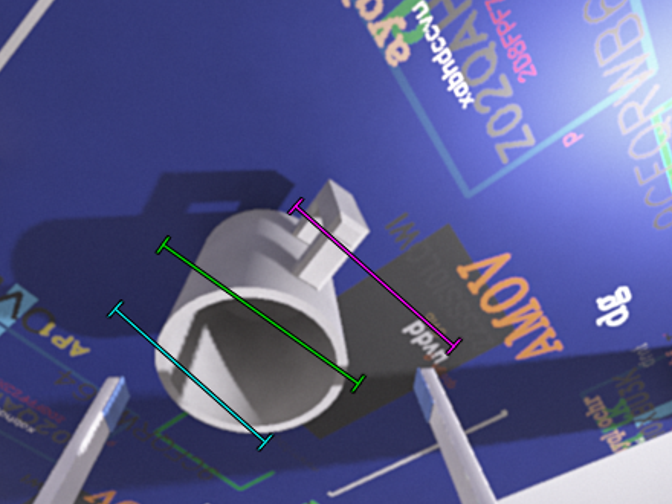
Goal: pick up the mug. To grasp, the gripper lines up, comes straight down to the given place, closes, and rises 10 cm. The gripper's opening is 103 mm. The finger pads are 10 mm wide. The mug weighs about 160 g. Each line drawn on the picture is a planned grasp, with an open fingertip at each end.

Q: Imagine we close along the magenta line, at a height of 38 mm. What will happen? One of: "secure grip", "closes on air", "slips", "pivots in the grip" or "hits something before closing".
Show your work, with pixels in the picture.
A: Open fingertips: (295, 206) and (453, 346)
Way in: clear.
The fingers overlap it by 25 mm from their tips.
Width at the pads: 16 mm
Once gripped, the pads press on it head-on.
Weight: about 160 g
Center of mass: (268, 294), 41 mm horizontally from the middle of where it's gripped
The pads can hold that.
Answer: secure grip
